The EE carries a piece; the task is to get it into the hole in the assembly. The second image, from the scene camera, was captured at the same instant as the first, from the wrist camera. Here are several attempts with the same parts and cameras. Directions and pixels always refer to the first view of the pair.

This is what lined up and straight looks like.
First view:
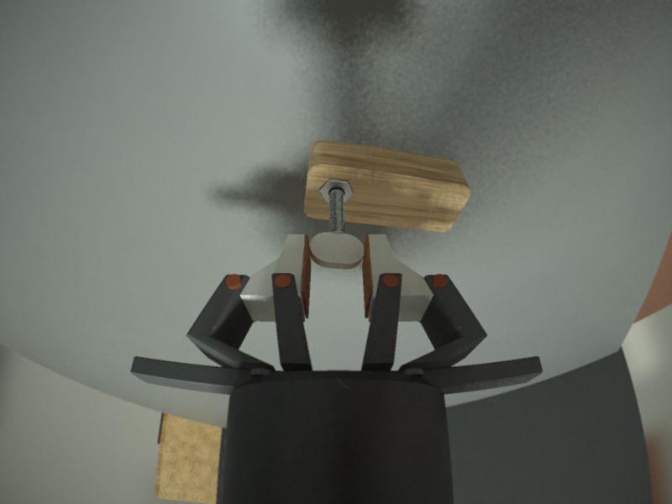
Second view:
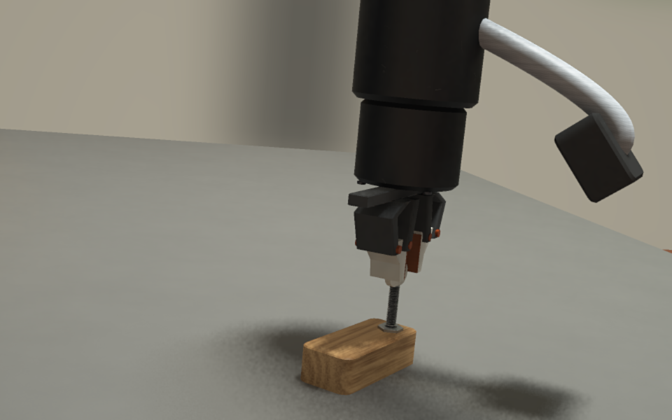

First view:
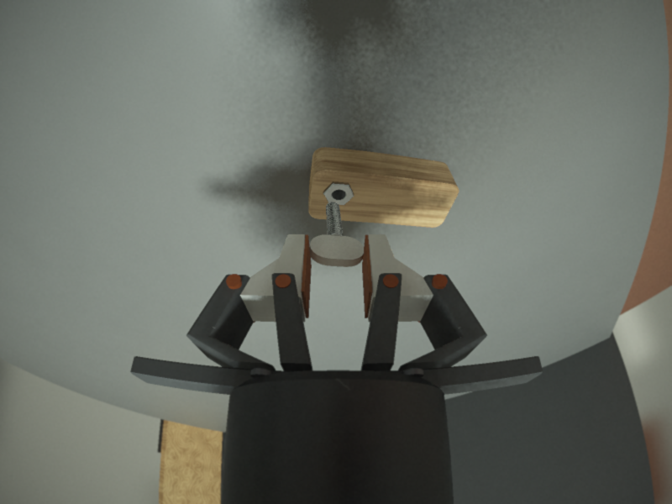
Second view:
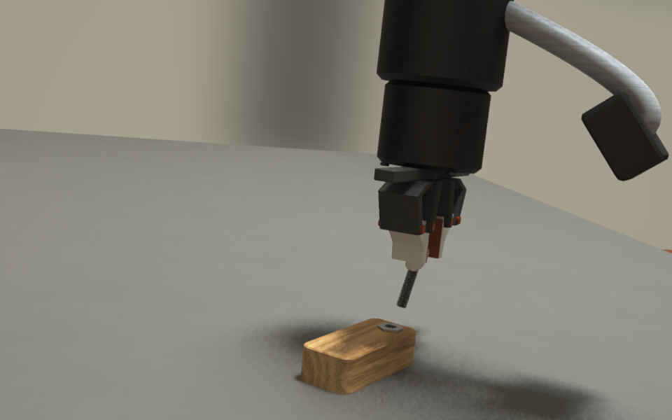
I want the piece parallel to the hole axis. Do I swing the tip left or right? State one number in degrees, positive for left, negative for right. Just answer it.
-1

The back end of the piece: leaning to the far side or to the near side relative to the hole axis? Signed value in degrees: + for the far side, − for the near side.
-13

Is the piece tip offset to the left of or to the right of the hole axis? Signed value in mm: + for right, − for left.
-3.2

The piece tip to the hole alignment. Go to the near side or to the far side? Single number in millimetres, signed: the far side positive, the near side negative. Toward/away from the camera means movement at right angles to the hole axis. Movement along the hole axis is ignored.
4.0

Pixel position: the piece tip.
(332, 207)

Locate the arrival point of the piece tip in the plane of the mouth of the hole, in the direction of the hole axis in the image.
(331, 189)

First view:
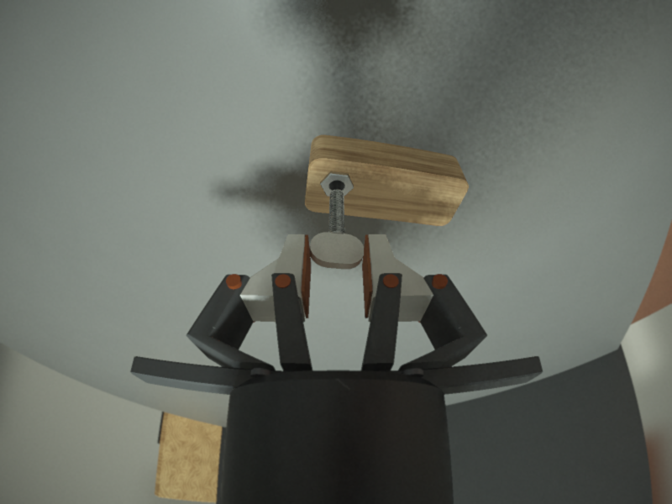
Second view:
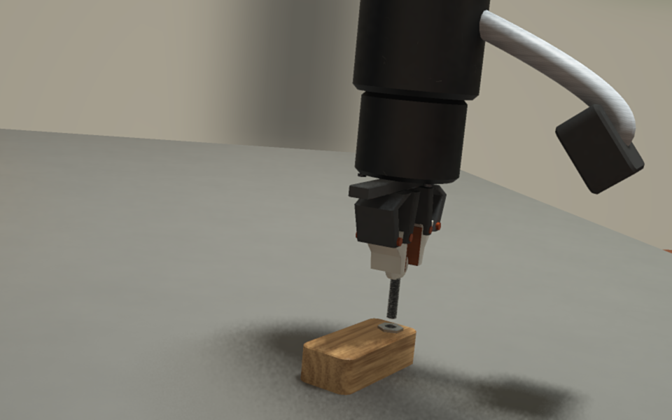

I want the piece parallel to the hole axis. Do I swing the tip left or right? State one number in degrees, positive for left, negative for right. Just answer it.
0

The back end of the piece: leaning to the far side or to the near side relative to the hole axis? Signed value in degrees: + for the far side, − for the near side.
0

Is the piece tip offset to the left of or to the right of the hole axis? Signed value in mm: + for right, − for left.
-0.1

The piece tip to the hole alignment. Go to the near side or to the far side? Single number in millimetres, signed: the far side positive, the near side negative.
-0.1

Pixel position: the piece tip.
(336, 194)

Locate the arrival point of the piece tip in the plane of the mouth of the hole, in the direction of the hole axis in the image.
(336, 186)

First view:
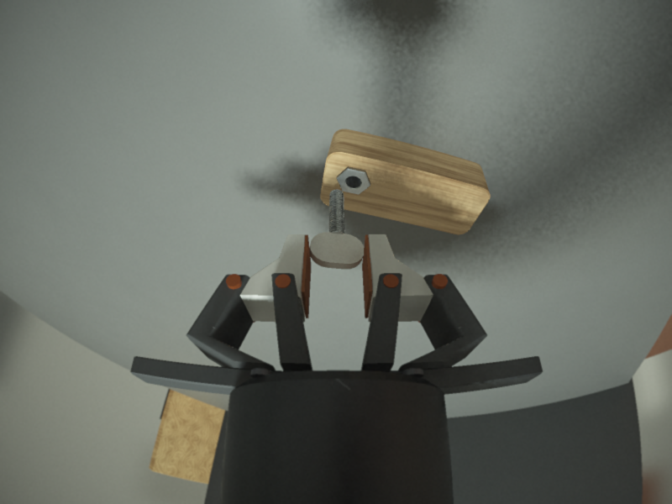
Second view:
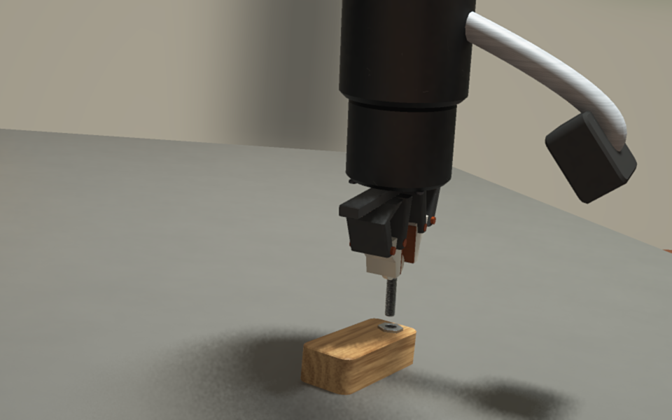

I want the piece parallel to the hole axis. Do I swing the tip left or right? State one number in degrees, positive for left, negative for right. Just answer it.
-8

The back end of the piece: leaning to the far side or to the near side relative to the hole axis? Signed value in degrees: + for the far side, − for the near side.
-1

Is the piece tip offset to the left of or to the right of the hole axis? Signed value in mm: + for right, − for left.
-6.0

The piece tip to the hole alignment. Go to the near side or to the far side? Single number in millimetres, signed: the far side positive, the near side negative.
-4.3

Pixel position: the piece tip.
(336, 194)

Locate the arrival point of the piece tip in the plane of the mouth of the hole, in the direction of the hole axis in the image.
(338, 187)
